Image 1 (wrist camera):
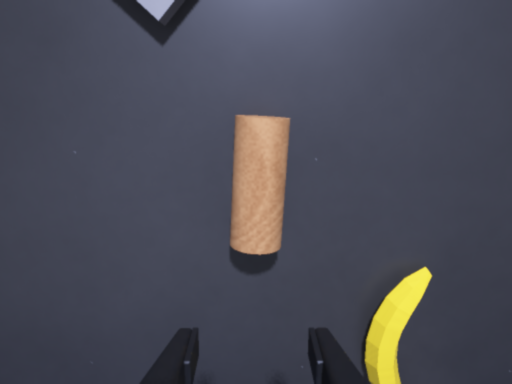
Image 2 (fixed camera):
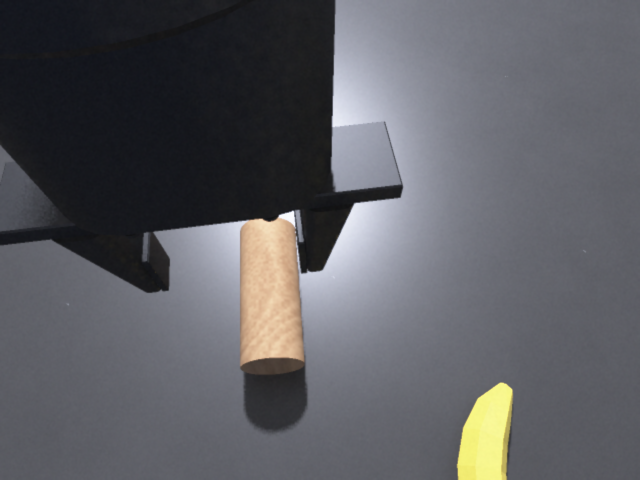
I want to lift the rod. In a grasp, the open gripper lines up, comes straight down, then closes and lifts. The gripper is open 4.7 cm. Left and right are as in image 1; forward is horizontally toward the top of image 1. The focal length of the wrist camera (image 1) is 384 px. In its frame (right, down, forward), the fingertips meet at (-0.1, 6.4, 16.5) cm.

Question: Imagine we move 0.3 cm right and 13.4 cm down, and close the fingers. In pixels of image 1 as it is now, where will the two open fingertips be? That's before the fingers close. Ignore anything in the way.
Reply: (226, 234) and (287, 234)

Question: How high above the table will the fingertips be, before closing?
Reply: 1.0 cm

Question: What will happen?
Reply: It's held firmly, and lifts cleanly.

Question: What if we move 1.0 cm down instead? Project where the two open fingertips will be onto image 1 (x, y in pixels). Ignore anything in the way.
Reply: (201, 327) and (305, 327)

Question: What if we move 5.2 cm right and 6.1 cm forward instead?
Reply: (326, 203) and (445, 203)

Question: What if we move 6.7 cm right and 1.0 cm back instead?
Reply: (352, 360) and (459, 360)

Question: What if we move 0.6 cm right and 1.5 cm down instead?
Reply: (216, 321) and (316, 321)
